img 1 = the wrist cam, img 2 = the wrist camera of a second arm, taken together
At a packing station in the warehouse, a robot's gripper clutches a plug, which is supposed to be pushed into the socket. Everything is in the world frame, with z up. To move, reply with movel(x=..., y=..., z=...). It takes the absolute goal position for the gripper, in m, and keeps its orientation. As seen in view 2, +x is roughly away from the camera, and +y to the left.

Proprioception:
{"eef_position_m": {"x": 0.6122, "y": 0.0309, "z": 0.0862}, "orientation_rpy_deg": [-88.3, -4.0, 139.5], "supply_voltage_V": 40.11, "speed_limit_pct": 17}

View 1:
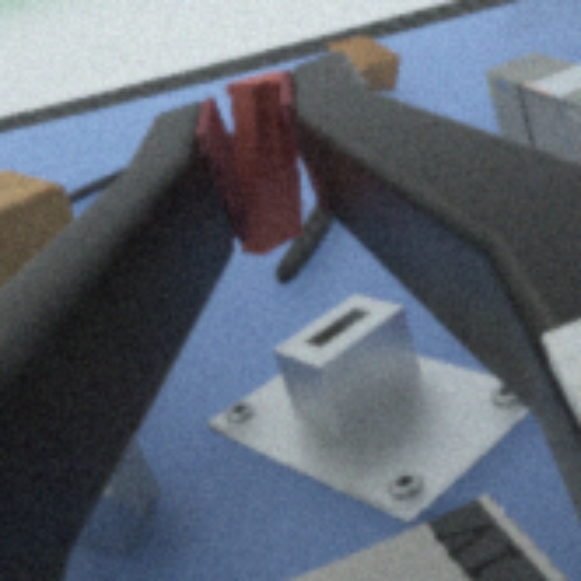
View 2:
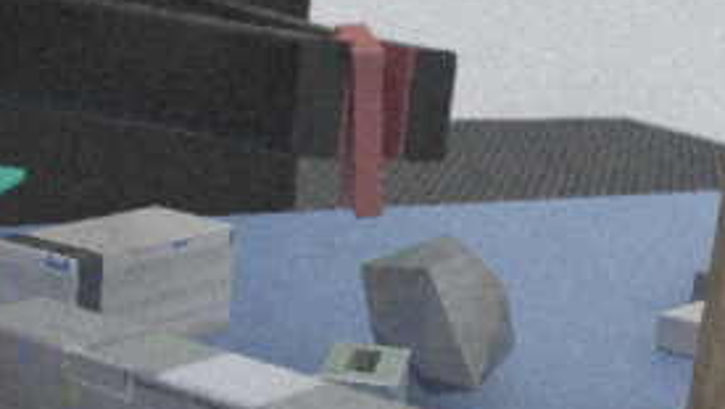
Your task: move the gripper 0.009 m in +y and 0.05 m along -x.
movel(x=0.5622, y=0.0399, z=0.0862)
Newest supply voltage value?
40.11 V
